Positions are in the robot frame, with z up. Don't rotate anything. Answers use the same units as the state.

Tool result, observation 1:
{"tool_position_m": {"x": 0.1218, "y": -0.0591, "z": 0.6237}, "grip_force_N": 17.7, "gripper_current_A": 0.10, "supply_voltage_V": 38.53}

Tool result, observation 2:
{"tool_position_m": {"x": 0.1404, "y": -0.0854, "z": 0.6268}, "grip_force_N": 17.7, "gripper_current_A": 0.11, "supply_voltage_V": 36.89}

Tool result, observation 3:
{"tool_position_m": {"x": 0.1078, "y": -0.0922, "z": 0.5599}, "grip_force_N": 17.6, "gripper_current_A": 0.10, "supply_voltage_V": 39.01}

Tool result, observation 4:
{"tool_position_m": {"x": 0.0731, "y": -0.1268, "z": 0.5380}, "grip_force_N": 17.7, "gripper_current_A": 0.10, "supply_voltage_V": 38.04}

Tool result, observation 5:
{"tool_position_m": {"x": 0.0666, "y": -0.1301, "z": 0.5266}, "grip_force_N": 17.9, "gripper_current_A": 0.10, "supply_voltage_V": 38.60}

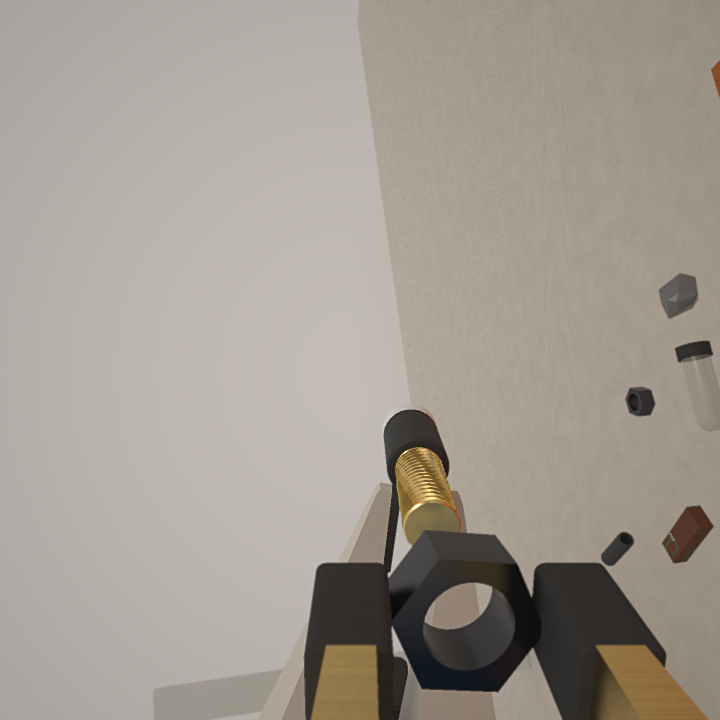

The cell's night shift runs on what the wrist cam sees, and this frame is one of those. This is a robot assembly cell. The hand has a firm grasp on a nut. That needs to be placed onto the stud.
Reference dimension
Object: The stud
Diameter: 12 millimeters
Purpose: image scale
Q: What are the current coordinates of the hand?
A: {"x": 0.0666, "y": -0.1301, "z": 0.5266}
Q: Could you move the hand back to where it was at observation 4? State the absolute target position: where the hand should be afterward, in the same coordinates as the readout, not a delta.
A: {"x": 0.0731, "y": -0.1268, "z": 0.5380}
